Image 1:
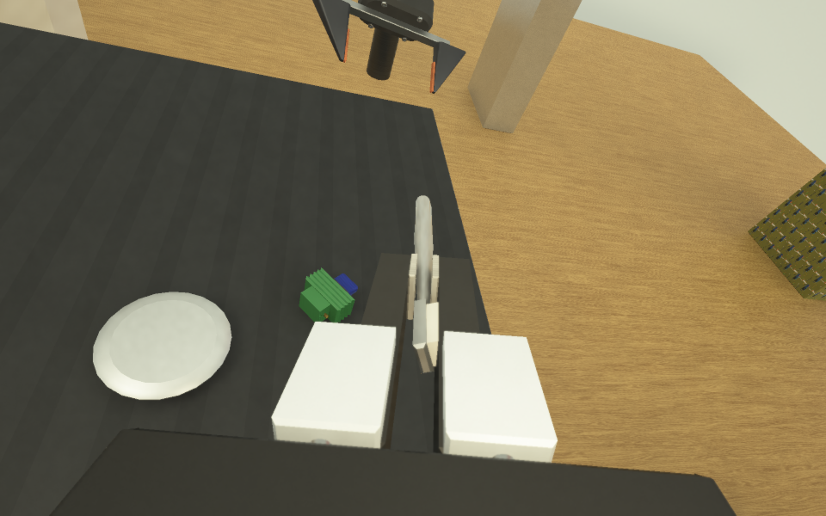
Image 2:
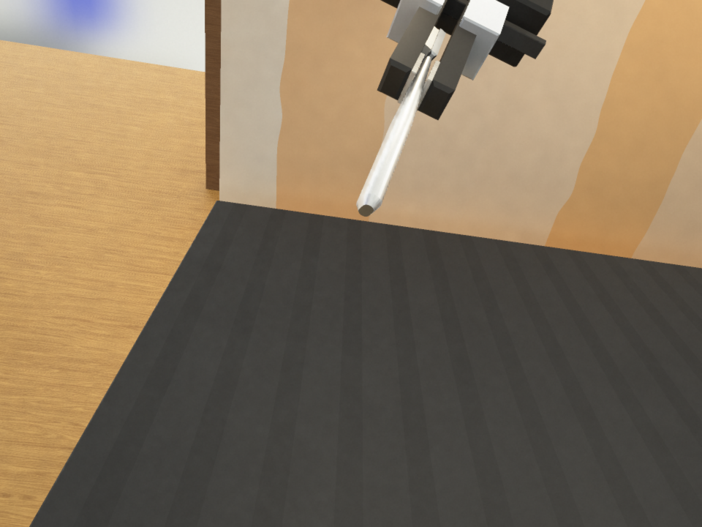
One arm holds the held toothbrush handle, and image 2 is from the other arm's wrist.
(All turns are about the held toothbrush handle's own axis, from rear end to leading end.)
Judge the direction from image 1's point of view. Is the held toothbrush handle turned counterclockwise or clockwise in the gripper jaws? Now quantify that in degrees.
Counterclockwise, 16°

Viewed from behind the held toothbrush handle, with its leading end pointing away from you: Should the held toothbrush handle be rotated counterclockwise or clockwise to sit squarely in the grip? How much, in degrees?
Clockwise, 16°

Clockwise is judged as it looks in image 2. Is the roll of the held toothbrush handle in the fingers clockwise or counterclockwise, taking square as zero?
Clockwise
